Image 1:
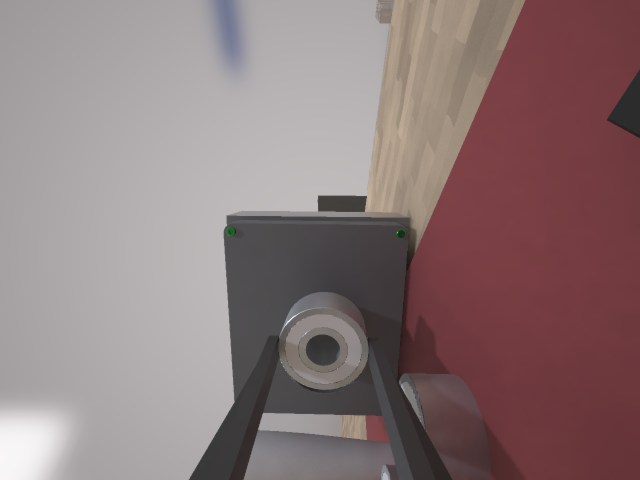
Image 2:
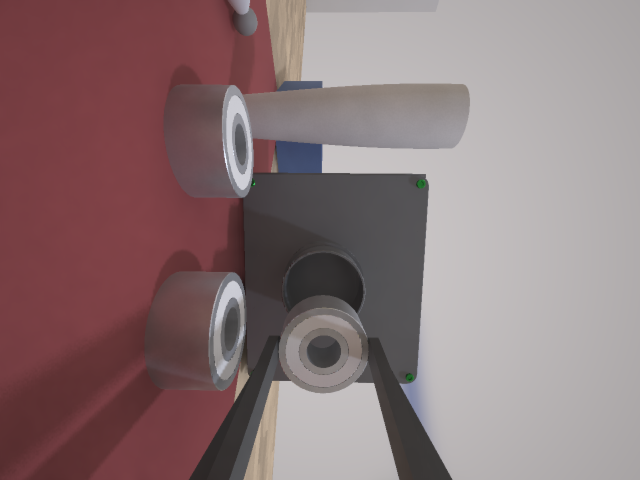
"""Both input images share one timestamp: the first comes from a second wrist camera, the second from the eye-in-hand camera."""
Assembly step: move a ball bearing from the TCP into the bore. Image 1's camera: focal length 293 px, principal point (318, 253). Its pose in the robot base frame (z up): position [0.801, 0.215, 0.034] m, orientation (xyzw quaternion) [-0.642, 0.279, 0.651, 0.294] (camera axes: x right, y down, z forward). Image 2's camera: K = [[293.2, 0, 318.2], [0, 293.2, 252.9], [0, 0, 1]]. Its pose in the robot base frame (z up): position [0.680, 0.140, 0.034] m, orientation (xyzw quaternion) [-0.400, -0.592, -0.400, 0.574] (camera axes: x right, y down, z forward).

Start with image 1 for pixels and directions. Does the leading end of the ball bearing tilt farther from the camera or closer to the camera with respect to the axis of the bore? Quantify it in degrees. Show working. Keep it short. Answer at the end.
If it were straight, the ball bearing would be seen about 28° from end-on
It's seen about 27° from end-on
Its tail end leans 28 - 27 = 1° closer to the camera, so its leading end points farther from the camera
Answer: 1° farther

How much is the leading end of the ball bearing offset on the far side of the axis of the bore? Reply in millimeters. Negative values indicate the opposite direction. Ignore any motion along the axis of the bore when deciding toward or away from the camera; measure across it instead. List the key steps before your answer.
Image 1: leading end at (324, 329), bore at (324, 359)
Image 2: leading end at (322, 333), bore at (323, 292)
Let g be the gap along the axis, d the offset away from image 1's camera, and s the offset to the right in image 1
s ≈ 0.2 mm
In image 1 it looks -15.3 mm out along the axis: 0.54 g + 0.84 d = -15.3
In image 2 it looks 22.5 mm out along the axis: 0.27 g - 0.96 d + 0.02 s = 22.5
Solving: g = 5.6 mm, d = -21.8 mm
Answer: -21.8
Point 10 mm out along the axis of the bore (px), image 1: (324, 370)
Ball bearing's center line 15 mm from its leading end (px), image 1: (323, 344)
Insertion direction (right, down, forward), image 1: [0.02, -0.22, 0.97]
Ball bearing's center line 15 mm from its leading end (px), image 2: (323, 346)
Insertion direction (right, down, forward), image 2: [0.02, -0.14, 0.99]
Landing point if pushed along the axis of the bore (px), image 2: (322, 329)
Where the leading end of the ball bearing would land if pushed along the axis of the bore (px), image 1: (324, 325)

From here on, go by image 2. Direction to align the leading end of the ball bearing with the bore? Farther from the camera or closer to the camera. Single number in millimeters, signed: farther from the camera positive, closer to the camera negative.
-21.8

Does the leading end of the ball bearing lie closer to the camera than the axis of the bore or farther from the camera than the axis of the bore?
Farther
